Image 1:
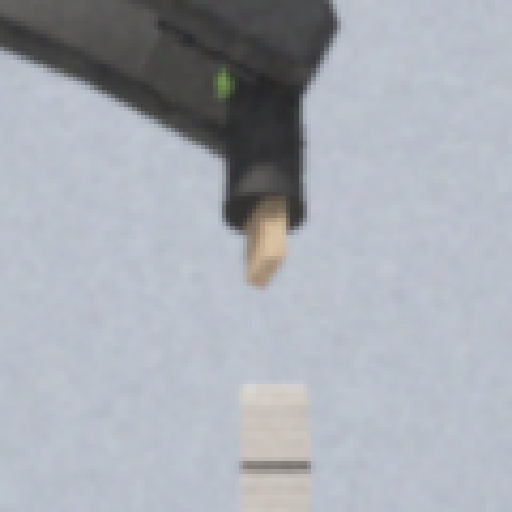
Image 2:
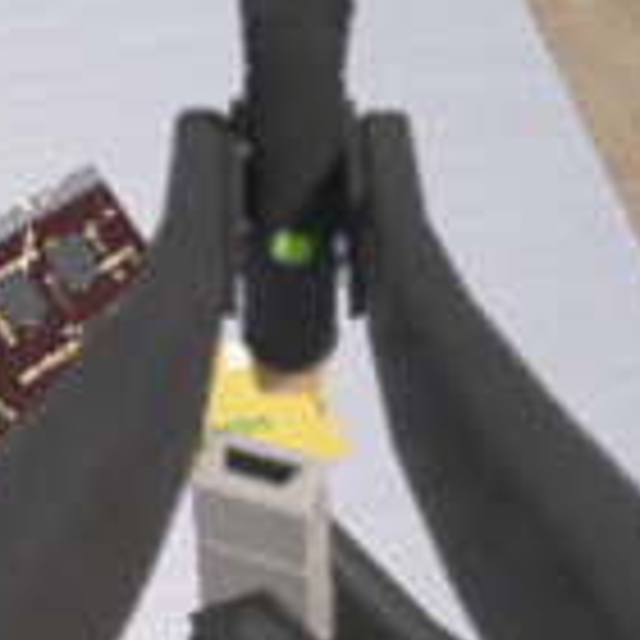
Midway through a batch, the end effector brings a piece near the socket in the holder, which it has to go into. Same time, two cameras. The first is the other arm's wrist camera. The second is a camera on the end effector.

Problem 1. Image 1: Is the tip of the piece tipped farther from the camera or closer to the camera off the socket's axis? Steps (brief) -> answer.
Tip at (264, 272)
10 mm back along its center line: (264, 174)
If it were straight, that would be at (264, 176)
The difference has a component of 2.9 px closer to the camera
At about 6.84 px/mm, that's 2.9 / 6.84 = 0.4 mm
Its rear end leans asin(0.4 / 10) = 2° that way, so its tip points farther from the camera
So: Farther
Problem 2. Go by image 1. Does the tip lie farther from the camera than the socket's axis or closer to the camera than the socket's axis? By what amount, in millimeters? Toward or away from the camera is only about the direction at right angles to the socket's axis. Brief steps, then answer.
Image 1: tip at (264, 272), socket at (274, 414)
Image 2: tip at (288, 385), socket at (258, 467)
Let g be the gap along the axis, d the offset away from image 1's camera, and s the offset to the right in image 1
s ≈ -0.8 mm
In image 1 it looks 11.7 mm out along the axis: 0.88 g - 0.48 d = 11.7
In image 2 it looks 2.6 mm across the axis (right is positive): -0.92 d + 0.39 s = 2.6
Solving: g = 11.6 mm, d = -3.2 mm
So: 3.2 mm closer
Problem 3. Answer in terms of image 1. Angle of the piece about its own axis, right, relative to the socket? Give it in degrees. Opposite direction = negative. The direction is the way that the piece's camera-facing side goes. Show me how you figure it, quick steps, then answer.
Across its tip, its midline runs from (254, 271) to (275, 274)
Matched to the socket, that would run from (253, 272) to (275, 272)
So it's rolled about 19° right
So: 19
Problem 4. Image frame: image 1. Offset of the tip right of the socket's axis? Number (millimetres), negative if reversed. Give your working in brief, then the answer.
Tip at (264, 272), socket at (274, 414)
Gap along the axis ≈ 11.7 mm
Pushed straight in, it lands at (265, 395)
Its miss has a component of 9.7 px left
Scale that way ≈ 12.42 px/mm
Offset = 9.7 / 12.42 = 0.8 mm
So: -0.8
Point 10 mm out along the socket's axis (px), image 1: (274, 309)
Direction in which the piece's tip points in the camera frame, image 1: [0.00, 0.83, -0.56]
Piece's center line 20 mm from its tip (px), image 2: (292, 194)
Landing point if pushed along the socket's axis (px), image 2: (292, 486)
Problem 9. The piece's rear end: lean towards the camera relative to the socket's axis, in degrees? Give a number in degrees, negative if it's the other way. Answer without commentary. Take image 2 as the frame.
1
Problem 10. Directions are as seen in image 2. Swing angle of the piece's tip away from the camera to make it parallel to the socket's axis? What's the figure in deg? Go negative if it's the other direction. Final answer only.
-1
